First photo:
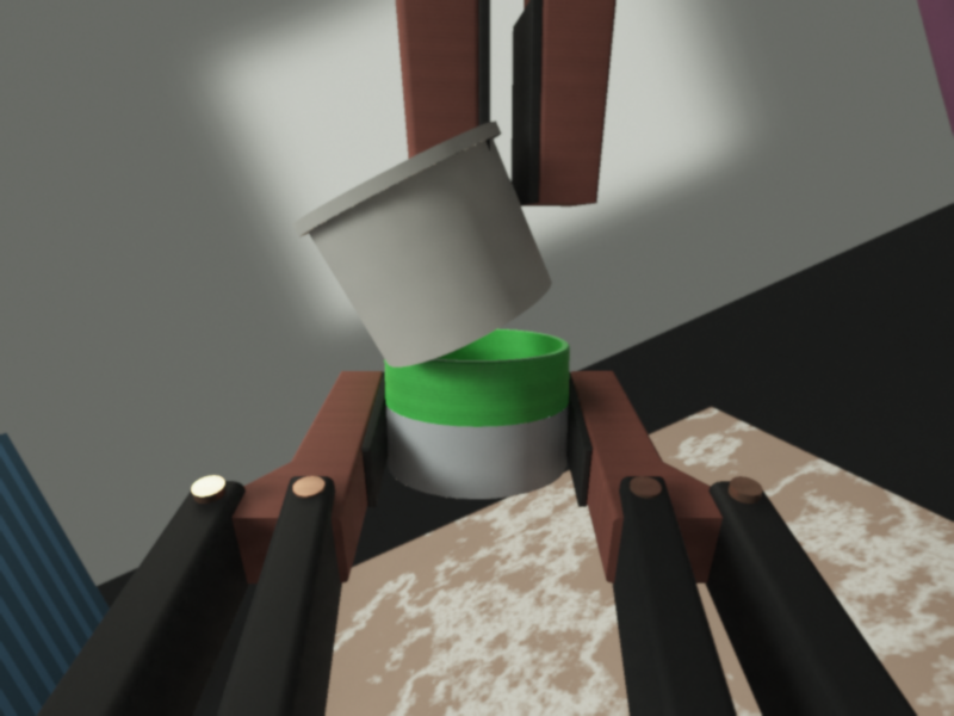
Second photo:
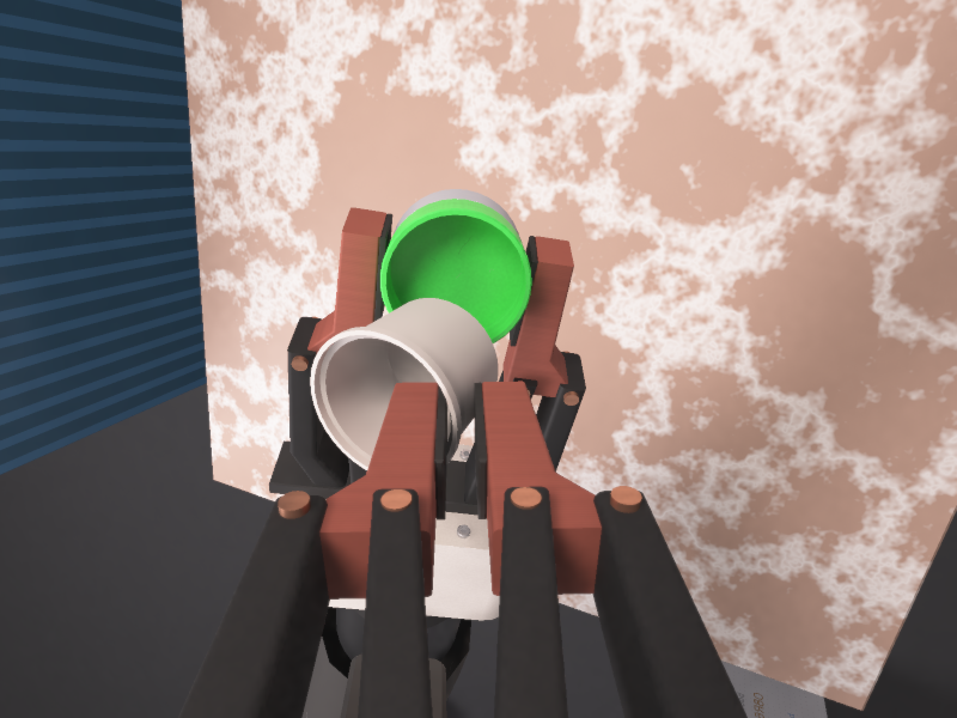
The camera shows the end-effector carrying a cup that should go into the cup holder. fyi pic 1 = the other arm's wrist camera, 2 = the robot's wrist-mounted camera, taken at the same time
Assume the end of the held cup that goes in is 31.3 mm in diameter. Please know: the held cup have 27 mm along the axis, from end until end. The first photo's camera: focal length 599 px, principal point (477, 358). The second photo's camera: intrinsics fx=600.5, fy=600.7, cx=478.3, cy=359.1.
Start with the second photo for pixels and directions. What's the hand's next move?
Swing the cup's rear end 26° right and 3° to the near side, pivoting on its leading end. Move the cup 3.4 mm right and 16.6 mm to the near side. Then slide it straight in.
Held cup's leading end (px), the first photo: (467, 319)
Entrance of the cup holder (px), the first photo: (477, 342)
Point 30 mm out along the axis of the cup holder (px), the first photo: (477, 188)
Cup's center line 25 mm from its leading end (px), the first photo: (399, 183)
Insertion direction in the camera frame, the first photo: [0.00, 0.98, 0.21]
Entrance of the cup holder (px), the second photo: (456, 285)
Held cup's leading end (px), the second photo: (439, 358)
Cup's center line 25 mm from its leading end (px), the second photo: (384, 406)
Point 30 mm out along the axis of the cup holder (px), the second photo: (456, 333)
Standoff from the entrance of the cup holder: 7.1 mm
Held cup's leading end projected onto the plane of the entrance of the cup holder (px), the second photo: (440, 346)
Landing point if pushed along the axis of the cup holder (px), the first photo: (468, 360)

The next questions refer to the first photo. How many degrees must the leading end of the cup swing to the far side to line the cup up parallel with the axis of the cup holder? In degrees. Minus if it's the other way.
-5
